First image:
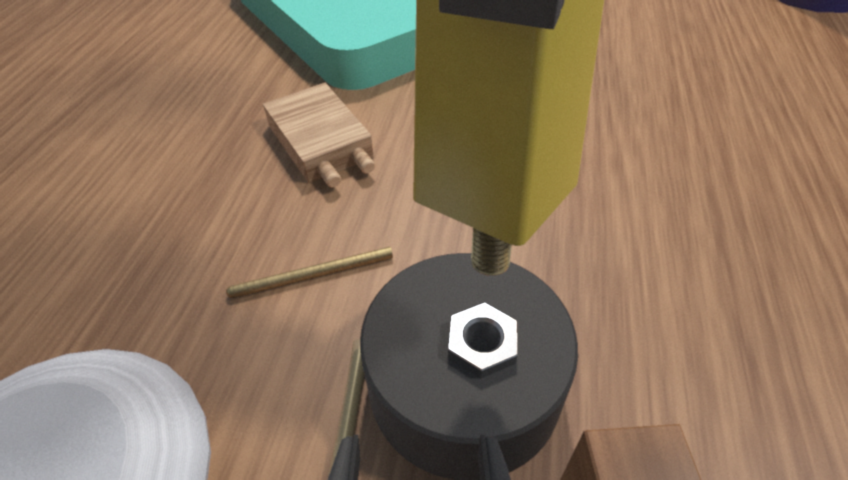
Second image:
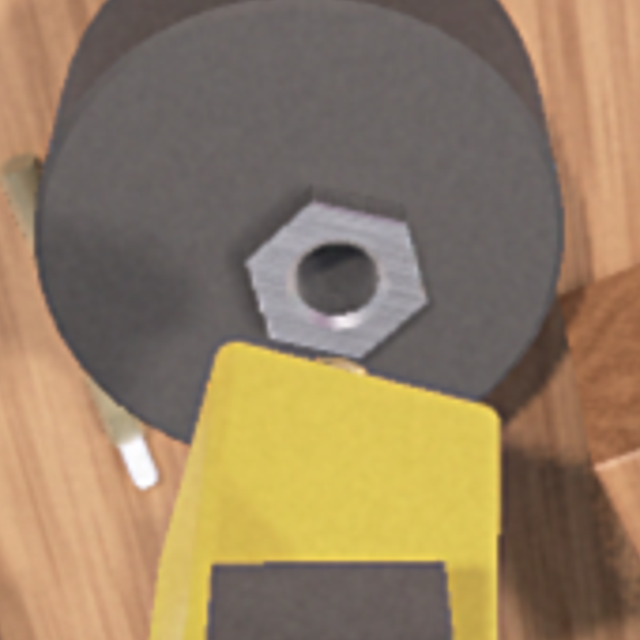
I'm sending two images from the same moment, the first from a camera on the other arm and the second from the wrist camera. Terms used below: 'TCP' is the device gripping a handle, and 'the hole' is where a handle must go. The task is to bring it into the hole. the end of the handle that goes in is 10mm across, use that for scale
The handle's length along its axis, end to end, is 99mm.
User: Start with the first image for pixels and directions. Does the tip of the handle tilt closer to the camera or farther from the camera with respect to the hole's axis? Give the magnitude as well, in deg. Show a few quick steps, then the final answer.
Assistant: Tip at (490, 262)
50 mm back along its center line: (505, 80)
If it were straight, that would be at (507, 96)
The difference has a component of 17.1 px farther from the camera
At about 2.95 px/mm, that's 17.1 / 2.95 = 5.8 mm
Its rear end leans asin(5.8 / 50) = 7° that way, so its tip points closer to the camera
Final answer: 7° closer
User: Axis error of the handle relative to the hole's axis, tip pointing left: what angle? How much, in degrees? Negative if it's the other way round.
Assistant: -1
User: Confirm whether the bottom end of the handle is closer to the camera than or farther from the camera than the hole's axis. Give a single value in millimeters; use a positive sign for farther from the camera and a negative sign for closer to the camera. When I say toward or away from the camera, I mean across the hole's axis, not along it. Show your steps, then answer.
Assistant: The first image: tip at (490, 262), hole at (483, 334)
The second image: tip at (332, 395), hole at (337, 284)
Let g be the gap along the axis, d the offset away from the first image's camera, and s the offset to the right in the first image
s ≈ -0.2 mm
In the first image it looks 18.2 mm out along the axis: 0.53 g + 0.85 d = 18.2
In the second image it looks 12.2 mm out along the axis: 0.49 g - 0.86 d - 0.16 s = 12.2
Solving: g = 29.8 mm, d = 2.8 mm
Final answer: +2.8
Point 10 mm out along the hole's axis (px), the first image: (485, 315)
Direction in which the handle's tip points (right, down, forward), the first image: [0.02, 0.75, 0.66]
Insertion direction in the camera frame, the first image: [0.03, 0.67, 0.74]
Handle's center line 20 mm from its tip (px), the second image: (325, 481)
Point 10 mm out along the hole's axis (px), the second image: (337, 325)
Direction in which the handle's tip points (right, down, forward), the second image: [0.13, -0.47, 0.87]
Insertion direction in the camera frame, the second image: [0.08, -0.57, 0.82]
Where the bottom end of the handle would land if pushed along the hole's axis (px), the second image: (330, 264)
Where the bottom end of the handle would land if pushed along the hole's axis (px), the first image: (483, 326)
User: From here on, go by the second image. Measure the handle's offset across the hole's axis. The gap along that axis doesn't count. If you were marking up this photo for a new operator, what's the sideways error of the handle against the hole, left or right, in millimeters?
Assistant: Left, 0.8 mm
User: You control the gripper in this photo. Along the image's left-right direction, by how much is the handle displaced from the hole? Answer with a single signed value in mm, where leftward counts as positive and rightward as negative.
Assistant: +0.8 mm
